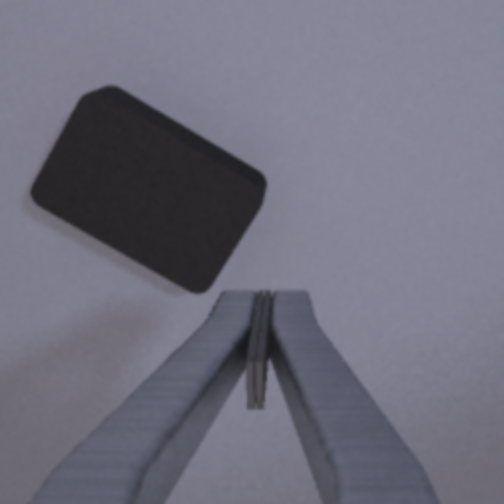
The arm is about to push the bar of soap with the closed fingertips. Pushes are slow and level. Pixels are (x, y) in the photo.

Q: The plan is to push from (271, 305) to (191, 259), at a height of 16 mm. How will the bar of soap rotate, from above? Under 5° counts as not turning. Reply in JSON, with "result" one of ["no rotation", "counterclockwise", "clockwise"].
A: {"result": "clockwise"}
